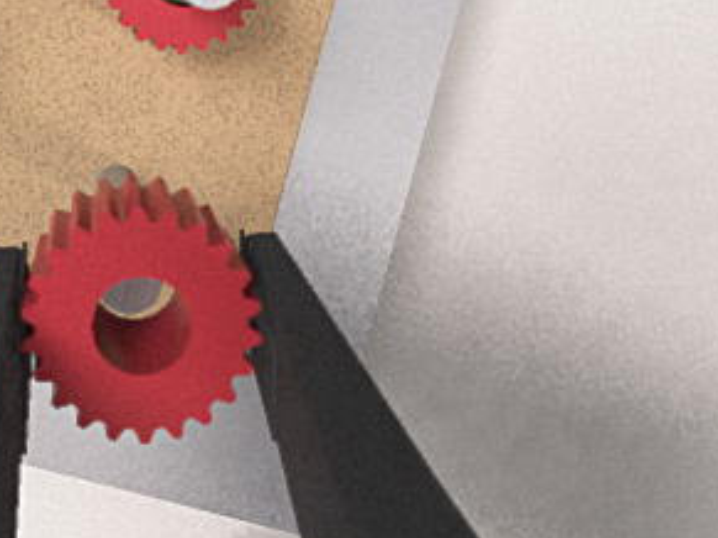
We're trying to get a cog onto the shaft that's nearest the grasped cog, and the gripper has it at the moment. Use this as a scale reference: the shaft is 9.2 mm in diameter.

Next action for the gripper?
It's lined up and straight, so guide it straight on.
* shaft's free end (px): (129, 282)
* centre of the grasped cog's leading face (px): (134, 275)
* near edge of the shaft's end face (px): (125, 249)
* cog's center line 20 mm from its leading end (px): (141, 323)
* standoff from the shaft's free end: 0 mm
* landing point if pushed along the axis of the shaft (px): (134, 275)
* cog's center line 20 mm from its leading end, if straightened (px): (141, 323)
